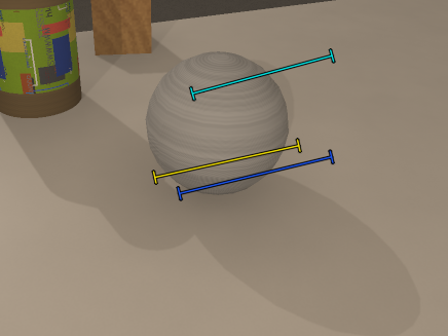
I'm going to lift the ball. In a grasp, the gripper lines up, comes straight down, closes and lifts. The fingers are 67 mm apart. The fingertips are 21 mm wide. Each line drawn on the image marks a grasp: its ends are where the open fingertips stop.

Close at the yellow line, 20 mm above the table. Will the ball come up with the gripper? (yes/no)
yes
